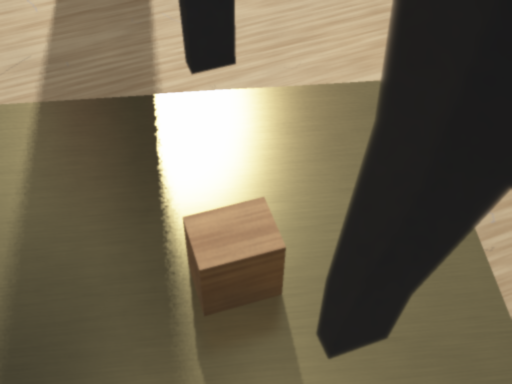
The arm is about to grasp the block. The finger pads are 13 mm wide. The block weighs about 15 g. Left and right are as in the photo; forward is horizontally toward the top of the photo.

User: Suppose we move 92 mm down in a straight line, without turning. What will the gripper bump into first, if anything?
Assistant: The block
